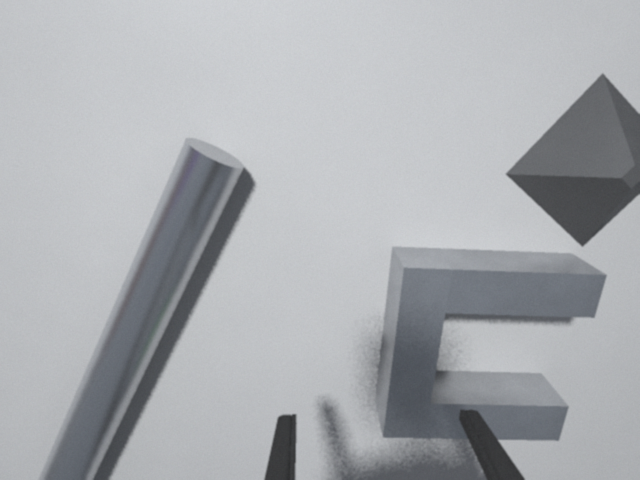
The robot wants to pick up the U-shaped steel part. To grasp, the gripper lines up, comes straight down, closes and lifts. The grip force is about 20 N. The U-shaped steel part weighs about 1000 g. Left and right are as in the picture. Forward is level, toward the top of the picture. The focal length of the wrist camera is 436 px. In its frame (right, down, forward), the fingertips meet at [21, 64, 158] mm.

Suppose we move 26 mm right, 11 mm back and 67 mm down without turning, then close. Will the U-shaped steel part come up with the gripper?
Yes

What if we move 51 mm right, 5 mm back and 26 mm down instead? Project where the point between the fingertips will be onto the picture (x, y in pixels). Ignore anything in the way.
[487, 379]

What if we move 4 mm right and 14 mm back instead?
[386, 445]
